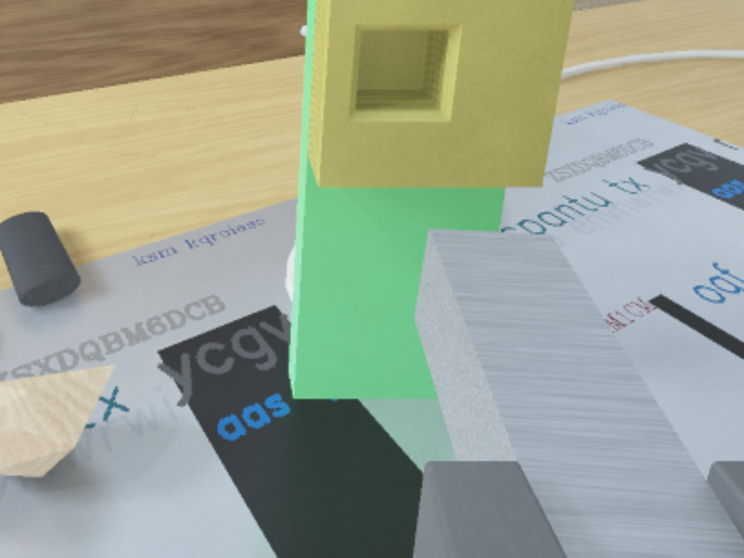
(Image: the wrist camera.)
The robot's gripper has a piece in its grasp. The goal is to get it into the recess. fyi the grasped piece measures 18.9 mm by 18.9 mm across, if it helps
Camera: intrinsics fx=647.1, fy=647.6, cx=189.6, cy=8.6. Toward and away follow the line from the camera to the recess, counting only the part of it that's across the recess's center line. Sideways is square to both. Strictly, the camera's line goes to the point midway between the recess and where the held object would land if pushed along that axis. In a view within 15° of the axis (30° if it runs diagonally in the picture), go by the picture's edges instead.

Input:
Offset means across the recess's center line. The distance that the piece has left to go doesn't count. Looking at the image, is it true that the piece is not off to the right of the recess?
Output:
Yes
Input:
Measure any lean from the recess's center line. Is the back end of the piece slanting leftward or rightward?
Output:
It slants leftward.
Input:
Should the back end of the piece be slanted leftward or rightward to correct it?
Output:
It should be slanted rightward.
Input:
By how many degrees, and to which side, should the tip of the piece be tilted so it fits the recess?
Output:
7° to the left
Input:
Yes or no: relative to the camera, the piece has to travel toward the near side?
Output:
Yes
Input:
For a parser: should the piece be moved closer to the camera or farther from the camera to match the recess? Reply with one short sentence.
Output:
It should be moved closer to the camera.
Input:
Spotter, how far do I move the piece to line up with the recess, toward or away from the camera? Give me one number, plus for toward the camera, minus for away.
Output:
+13.0 mm
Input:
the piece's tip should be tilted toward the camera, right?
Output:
no
